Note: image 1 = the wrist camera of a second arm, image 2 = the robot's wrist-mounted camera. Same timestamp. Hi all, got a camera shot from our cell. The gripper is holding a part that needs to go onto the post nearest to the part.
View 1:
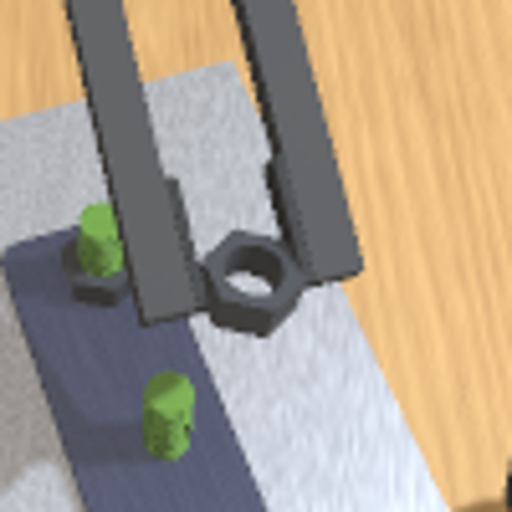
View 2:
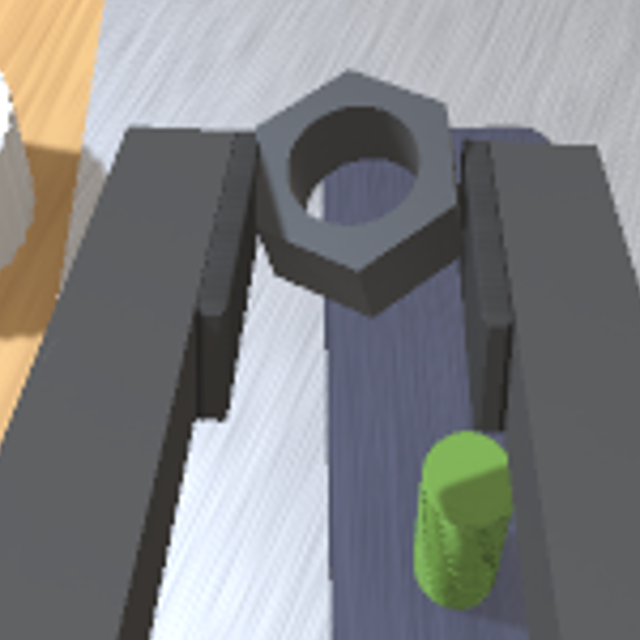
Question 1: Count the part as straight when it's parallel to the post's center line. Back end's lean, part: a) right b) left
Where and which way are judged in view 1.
a
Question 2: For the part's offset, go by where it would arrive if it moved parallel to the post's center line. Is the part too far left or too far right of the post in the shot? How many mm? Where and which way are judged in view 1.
Right, 13 mm
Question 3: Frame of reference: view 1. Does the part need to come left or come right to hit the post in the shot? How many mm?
Left, 13 mm
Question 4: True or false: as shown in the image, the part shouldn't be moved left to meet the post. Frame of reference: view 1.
False
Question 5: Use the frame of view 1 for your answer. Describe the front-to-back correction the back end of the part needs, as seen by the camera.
Leaning toward the camera
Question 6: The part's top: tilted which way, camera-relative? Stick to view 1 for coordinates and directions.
Away from the camera.
